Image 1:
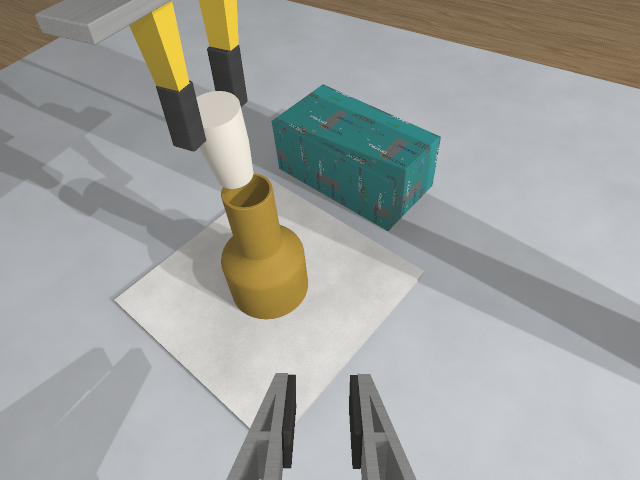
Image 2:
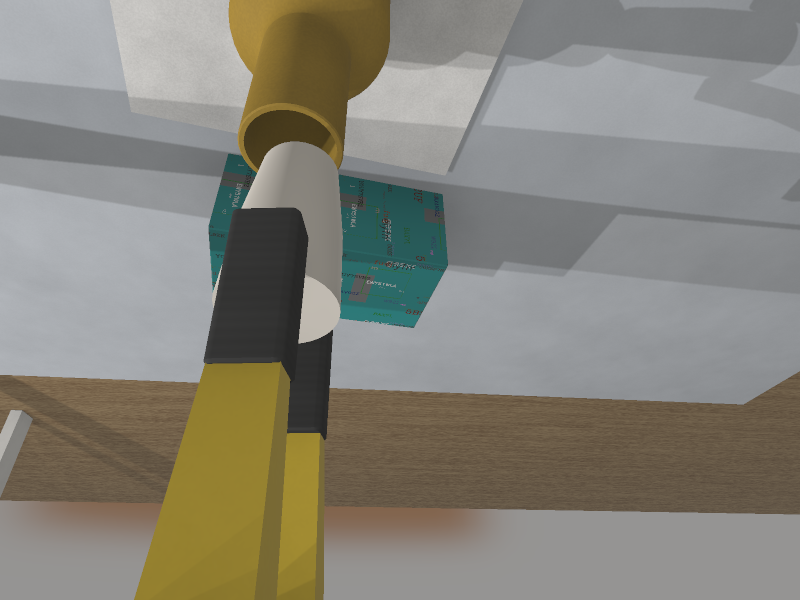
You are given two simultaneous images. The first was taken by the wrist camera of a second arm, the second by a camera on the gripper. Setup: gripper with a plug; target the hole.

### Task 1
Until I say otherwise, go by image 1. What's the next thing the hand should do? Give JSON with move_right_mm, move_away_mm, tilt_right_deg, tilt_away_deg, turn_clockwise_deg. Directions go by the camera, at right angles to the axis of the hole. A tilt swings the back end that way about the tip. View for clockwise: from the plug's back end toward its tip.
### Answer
{"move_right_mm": 3.9, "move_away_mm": -1.5, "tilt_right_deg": 3, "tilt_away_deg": 3, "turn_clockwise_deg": 0}
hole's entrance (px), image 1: (246, 190)
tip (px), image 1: (235, 175)
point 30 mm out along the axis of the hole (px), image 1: (236, 147)
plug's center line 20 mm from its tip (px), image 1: (225, 146)
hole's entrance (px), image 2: (291, 149)
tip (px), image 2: (300, 174)
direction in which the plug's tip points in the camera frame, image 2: [-0.01, -0.78, 0.62]
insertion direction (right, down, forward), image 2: [-0.01, -0.83, 0.56]
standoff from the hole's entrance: 11.2 mm
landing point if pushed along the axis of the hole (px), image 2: (304, 145)
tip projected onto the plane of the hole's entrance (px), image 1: (239, 190)

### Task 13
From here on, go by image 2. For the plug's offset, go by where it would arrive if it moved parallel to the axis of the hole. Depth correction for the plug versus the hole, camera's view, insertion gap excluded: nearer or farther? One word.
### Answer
farther

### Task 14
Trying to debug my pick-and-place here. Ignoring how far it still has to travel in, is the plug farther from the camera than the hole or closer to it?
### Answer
Closer

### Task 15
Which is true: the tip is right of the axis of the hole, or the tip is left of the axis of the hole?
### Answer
right

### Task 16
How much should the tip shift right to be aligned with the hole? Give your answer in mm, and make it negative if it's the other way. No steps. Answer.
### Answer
-3.3
